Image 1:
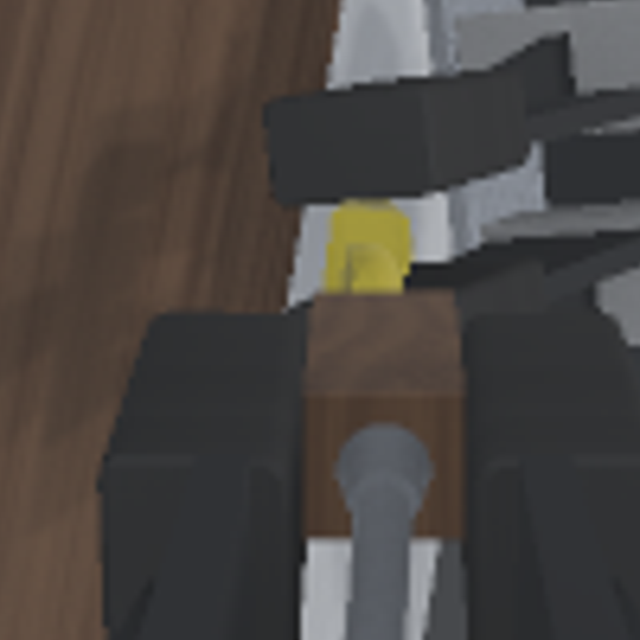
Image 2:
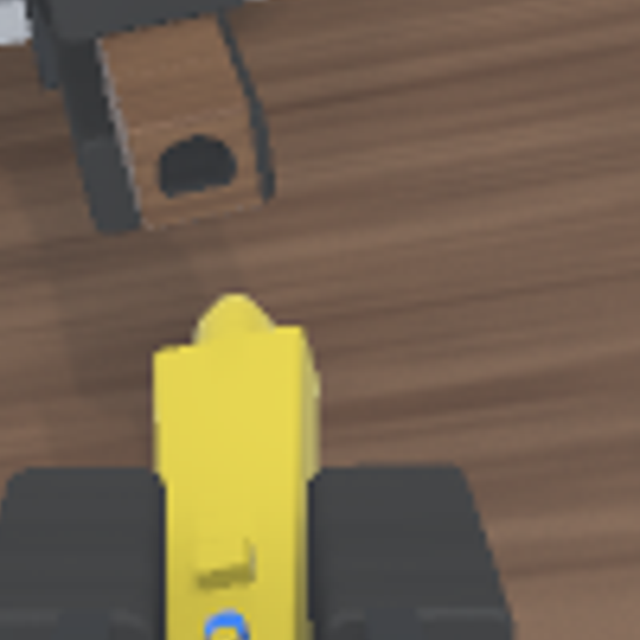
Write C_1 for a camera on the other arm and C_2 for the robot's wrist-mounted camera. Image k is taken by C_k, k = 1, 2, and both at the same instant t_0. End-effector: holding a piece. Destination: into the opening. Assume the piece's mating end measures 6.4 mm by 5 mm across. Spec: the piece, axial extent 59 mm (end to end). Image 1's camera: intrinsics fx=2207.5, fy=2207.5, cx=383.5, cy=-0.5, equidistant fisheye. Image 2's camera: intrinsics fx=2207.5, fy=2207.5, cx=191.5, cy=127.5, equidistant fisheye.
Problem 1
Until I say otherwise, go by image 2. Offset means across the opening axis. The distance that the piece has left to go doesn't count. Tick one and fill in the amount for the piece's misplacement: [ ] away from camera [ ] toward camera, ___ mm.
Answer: Away from camera, 1.8 mm

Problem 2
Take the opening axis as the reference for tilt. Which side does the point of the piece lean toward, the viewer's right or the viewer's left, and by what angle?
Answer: The viewer's right, 10°

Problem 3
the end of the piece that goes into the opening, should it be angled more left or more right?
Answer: left
